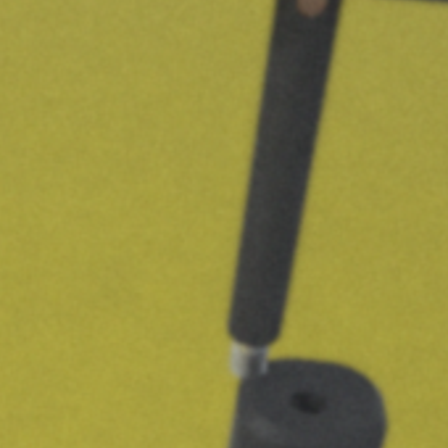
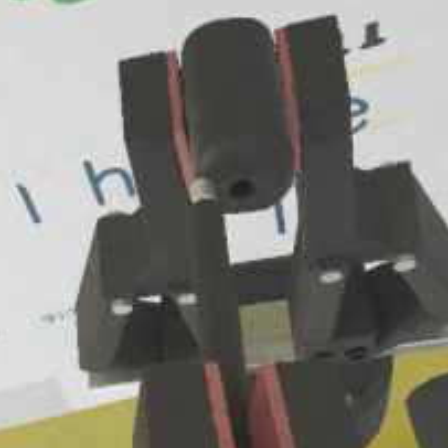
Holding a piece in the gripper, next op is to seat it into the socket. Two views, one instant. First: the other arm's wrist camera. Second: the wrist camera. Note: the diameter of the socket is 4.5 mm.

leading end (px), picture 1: (247, 368)
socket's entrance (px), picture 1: (309, 402)
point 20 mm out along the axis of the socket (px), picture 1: (345, 229)
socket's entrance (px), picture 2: (241, 189)
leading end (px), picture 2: (202, 185)
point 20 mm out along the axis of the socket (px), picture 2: (257, 284)
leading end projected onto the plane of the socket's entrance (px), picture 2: (201, 178)
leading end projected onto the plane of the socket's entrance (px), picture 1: (245, 379)
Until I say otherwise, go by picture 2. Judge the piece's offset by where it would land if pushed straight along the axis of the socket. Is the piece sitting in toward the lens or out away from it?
in
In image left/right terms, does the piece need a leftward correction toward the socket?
No
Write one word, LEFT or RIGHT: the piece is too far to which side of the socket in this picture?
LEFT
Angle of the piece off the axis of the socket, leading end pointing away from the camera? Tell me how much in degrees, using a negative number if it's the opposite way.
-5
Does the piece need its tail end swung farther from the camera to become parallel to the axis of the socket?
no
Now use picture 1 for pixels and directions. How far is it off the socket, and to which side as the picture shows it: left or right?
7.2 mm to the left
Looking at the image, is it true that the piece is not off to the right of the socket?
Yes
